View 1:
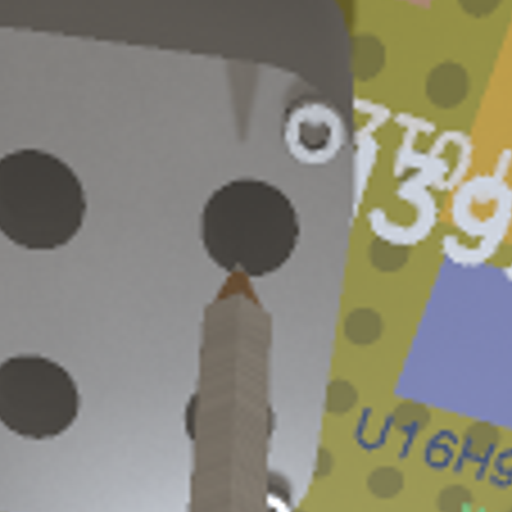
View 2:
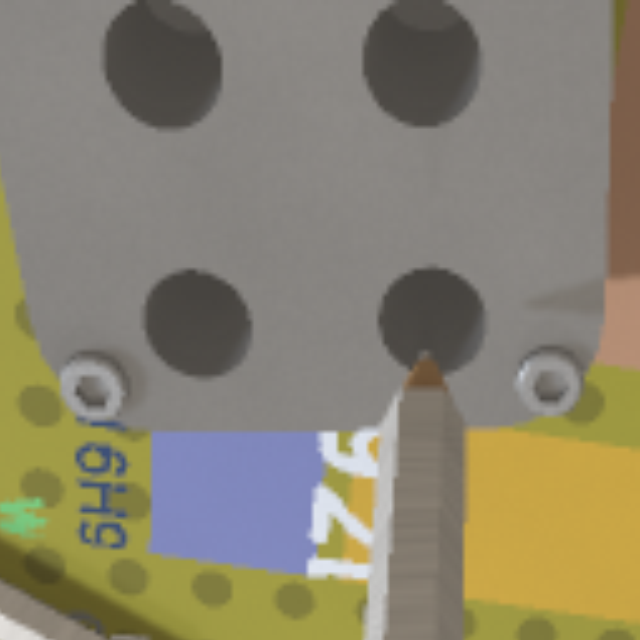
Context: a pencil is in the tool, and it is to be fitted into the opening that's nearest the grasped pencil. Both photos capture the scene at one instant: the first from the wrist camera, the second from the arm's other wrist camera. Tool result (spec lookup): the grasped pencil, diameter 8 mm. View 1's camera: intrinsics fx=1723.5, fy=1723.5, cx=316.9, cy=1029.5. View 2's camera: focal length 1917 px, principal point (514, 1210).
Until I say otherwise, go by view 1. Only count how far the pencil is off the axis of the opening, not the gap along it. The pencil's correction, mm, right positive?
1.0 mm
